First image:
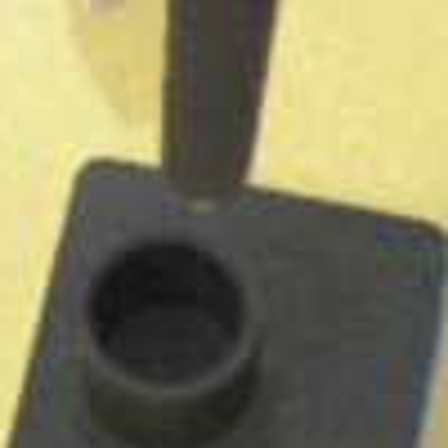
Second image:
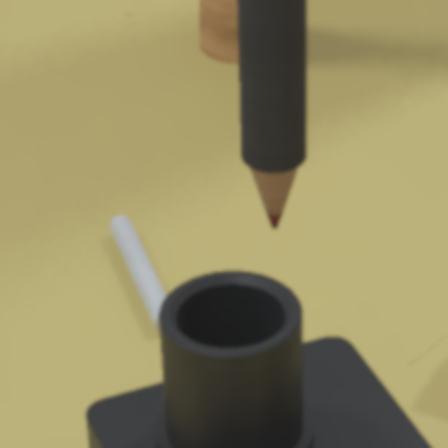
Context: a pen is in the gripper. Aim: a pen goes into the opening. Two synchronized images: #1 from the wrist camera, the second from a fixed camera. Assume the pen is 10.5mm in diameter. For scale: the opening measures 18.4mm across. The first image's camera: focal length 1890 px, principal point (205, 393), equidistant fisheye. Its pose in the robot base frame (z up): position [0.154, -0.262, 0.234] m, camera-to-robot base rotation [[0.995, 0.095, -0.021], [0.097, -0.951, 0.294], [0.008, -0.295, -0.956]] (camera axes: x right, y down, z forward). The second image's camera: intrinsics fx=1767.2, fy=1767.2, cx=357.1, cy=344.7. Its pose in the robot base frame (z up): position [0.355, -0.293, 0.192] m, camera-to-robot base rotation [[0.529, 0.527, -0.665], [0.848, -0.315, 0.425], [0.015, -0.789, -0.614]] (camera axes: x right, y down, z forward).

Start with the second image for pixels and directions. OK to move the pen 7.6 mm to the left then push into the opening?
Not yet. Swing the pen's upper end 2° away from the viewer, pivoting on its lower end. Then make that move, and slide it straight in.
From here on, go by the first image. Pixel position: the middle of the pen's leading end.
(200, 207)
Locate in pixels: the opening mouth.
(167, 306)
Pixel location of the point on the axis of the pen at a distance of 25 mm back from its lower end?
(210, 119)
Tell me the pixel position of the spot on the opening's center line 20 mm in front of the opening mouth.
(165, 247)
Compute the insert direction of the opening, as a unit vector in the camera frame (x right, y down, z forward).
[-0.01, 0.29, 0.96]
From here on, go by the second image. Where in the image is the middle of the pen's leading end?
(274, 227)
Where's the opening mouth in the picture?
(230, 310)
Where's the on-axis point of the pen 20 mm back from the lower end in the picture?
(273, 123)
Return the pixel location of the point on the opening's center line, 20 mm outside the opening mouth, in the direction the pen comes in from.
(227, 211)
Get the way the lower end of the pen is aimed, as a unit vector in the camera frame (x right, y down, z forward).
[-0.02, 0.77, 0.64]
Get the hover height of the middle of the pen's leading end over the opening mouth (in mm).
16.5
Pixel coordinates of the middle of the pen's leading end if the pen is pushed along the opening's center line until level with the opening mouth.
(276, 308)
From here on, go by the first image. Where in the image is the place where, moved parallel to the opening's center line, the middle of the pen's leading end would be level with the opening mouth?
(200, 258)
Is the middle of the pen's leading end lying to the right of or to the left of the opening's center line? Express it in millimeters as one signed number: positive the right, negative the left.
+4.1
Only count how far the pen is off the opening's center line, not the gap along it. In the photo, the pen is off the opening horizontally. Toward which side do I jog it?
The left side
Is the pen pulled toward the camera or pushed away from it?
pushed
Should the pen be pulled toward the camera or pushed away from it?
pulled
